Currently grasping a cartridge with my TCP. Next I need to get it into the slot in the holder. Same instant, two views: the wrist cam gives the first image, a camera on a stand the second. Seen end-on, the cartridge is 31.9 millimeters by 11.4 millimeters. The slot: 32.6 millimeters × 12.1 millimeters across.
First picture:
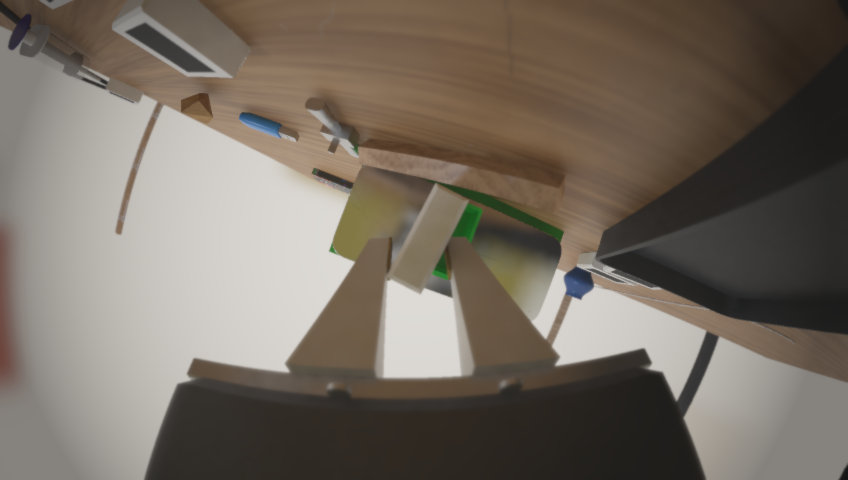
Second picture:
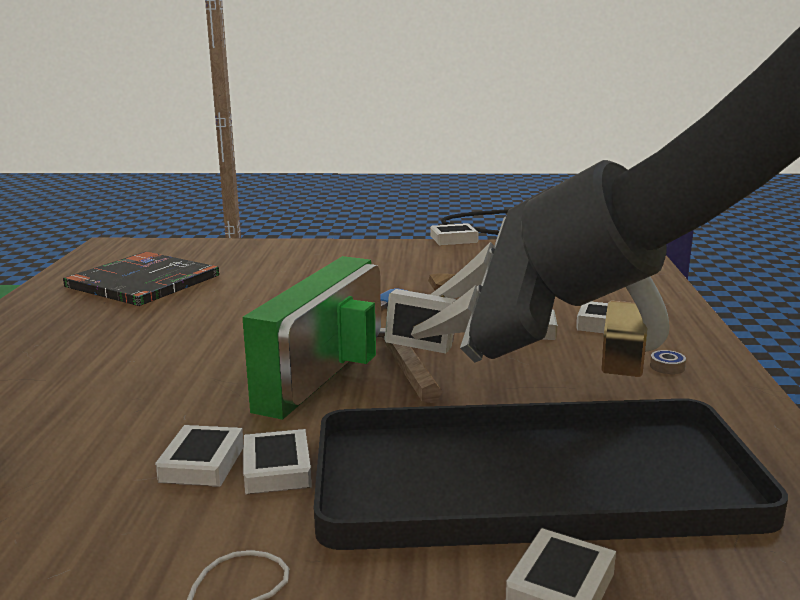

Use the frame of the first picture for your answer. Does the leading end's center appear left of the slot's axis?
yes
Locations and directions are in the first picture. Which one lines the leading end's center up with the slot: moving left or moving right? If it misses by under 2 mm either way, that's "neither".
right
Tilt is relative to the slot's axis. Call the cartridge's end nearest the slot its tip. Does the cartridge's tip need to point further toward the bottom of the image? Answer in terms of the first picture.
No
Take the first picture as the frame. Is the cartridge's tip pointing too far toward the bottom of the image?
Yes
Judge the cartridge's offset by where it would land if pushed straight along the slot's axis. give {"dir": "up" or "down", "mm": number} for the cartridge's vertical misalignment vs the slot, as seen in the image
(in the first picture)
{"dir": "down", "mm": 3.0}
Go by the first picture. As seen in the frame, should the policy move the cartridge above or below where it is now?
Above
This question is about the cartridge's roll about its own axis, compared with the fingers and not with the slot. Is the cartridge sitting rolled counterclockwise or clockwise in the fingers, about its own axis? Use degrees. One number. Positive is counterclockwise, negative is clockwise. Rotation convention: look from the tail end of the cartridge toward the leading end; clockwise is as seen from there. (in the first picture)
-28
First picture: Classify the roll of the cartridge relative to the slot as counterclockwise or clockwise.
clockwise
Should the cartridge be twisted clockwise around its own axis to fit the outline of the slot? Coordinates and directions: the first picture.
no
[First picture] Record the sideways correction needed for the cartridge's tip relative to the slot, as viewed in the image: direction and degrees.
Left, 4°
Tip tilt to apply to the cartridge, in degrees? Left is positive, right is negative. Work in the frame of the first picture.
+4°
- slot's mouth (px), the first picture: (454, 239)
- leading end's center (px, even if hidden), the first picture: (423, 246)
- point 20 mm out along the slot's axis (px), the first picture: (465, 240)
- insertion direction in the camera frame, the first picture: [-0.09, -0.04, 1.00]
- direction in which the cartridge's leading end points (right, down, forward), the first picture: [-0.02, 0.08, 1.00]
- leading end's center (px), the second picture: (388, 315)
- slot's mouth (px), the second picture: (370, 333)
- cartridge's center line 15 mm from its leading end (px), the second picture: (411, 319)
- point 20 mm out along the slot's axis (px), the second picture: (400, 338)
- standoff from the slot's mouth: 6.6 mm
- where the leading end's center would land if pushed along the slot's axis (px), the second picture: (378, 313)
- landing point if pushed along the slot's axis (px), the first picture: (421, 246)
